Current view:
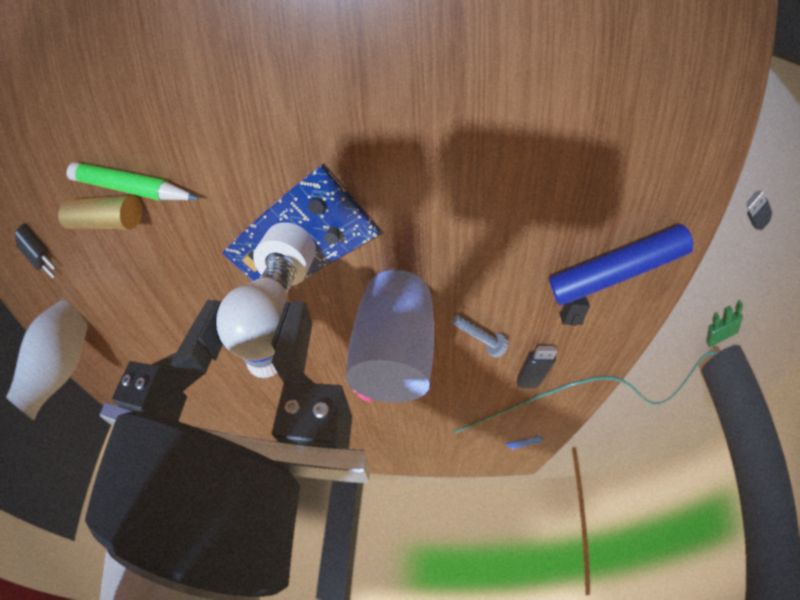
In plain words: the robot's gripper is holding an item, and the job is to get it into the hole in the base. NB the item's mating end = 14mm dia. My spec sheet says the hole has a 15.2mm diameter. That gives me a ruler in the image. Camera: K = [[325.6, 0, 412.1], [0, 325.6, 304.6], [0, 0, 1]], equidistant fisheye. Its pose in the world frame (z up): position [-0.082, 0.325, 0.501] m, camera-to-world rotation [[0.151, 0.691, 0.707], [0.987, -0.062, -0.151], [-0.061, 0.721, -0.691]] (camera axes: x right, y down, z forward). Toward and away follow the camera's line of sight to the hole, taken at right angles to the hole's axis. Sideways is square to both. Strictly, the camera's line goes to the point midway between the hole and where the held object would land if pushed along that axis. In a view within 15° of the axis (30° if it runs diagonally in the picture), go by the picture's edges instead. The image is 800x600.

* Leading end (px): (282, 268)
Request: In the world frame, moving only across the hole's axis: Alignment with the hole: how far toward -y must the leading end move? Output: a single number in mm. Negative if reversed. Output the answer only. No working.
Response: 4.1
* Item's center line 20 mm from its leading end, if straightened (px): (266, 301)
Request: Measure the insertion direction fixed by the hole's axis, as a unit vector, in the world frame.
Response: [0.00, 0.00, -1.00]
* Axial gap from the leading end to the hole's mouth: 4.4 mm
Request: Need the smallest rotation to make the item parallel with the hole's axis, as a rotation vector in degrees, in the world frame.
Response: [-2, 1, 0]
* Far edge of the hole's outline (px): (274, 275)
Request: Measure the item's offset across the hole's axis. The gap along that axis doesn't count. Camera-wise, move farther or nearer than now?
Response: Farther
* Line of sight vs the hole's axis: 46°
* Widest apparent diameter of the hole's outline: 32 px
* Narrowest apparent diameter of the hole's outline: 23 px
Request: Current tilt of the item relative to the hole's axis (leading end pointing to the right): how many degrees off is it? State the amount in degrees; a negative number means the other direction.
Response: 2
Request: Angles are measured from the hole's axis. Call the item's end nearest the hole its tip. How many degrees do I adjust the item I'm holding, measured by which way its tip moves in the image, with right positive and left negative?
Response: -2°
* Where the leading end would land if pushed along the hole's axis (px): (286, 262)
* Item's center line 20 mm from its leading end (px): (264, 300)
